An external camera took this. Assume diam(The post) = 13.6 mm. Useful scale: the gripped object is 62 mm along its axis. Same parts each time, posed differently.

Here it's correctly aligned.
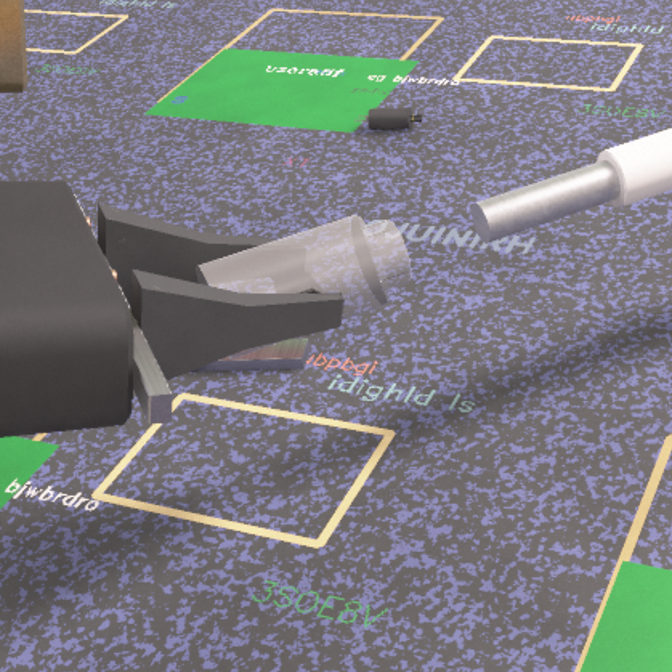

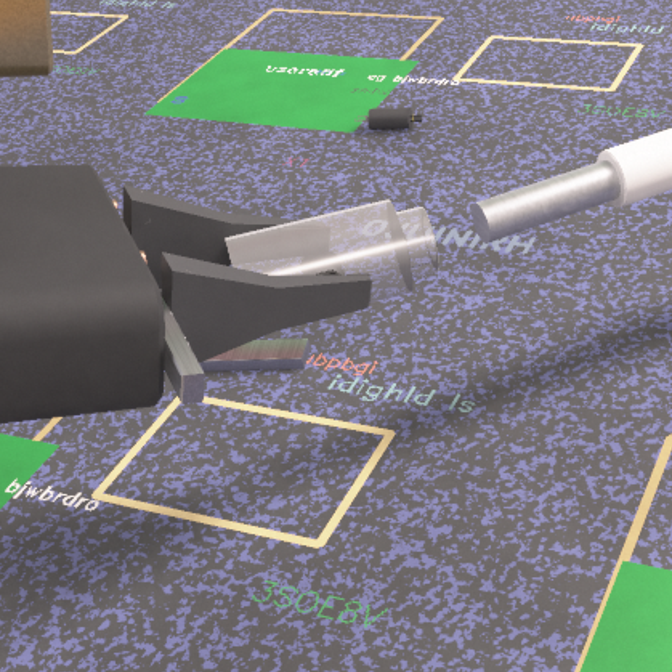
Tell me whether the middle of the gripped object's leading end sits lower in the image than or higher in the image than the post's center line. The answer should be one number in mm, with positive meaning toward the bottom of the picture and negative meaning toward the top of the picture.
0
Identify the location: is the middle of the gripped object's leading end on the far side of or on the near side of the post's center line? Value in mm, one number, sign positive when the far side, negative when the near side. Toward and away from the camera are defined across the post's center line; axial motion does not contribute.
-7

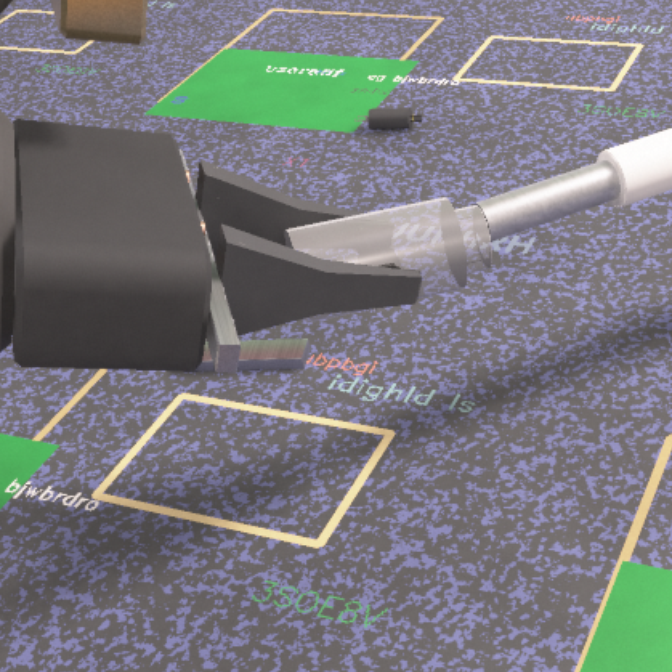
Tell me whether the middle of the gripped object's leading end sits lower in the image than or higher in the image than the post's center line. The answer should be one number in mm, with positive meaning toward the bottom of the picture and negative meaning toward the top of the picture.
4
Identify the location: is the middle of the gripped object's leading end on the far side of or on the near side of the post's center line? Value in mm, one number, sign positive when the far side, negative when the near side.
-2

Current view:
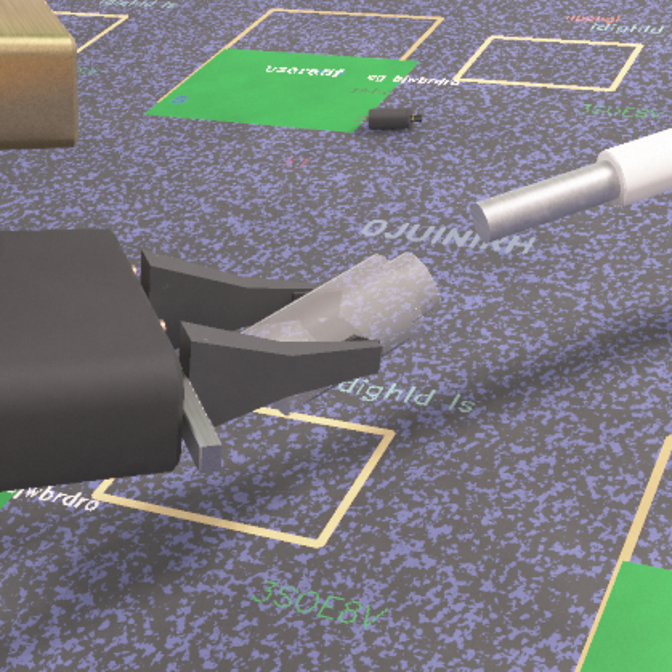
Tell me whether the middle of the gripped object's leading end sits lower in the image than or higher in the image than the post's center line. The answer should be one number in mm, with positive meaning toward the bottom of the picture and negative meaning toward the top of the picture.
11
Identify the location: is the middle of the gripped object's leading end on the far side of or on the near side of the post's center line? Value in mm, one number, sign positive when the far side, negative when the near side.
8

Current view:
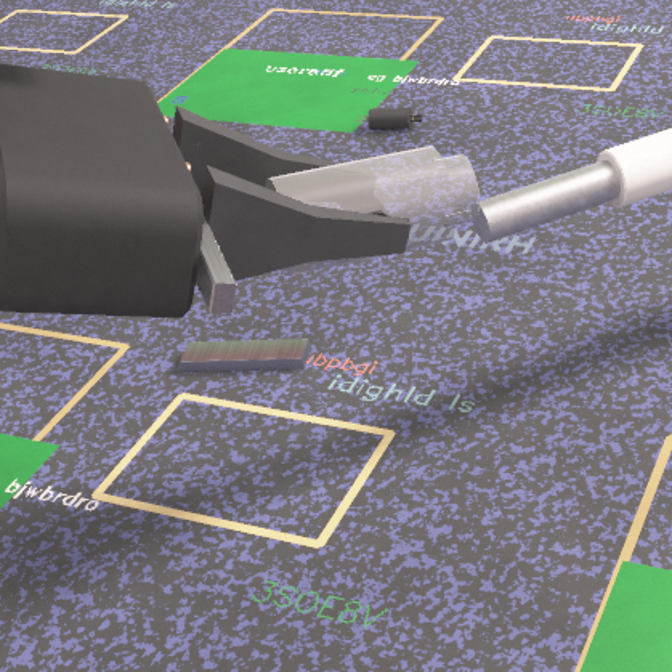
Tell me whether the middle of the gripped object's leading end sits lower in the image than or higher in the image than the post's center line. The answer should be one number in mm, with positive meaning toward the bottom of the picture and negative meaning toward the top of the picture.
-12
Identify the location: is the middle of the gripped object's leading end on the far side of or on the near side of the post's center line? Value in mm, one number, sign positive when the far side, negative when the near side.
-7

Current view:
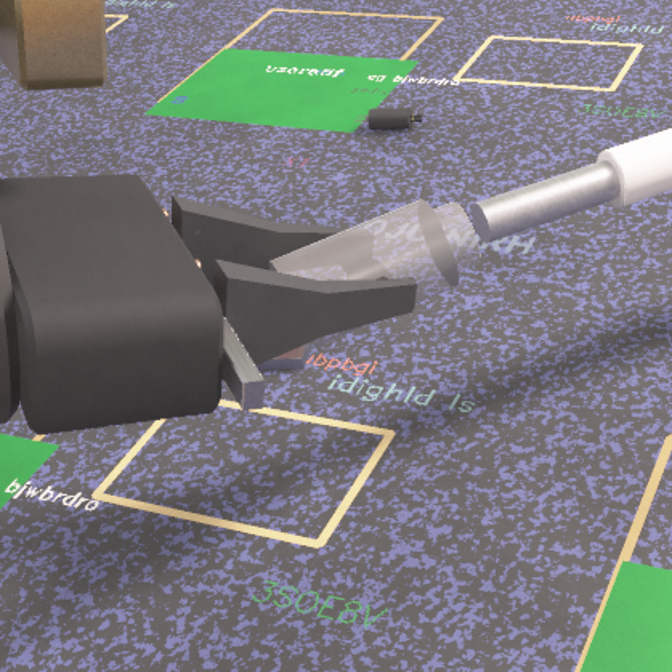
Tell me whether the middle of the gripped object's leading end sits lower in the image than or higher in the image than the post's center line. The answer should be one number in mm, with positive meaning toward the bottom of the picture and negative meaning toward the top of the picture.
1
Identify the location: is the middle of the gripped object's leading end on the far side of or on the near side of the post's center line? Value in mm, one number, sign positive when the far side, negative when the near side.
-4

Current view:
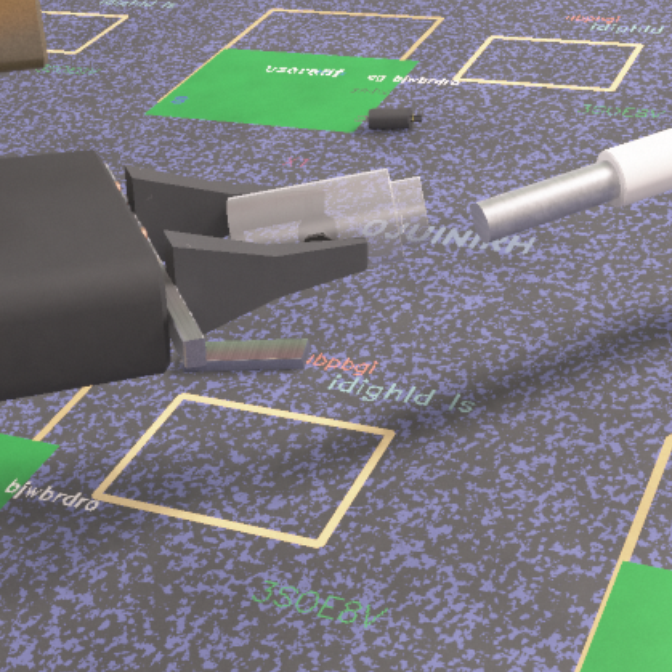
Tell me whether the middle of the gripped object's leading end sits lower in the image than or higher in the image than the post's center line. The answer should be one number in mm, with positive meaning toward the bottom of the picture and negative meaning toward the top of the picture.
-10
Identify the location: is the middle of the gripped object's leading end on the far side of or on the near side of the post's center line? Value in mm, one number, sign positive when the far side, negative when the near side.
5
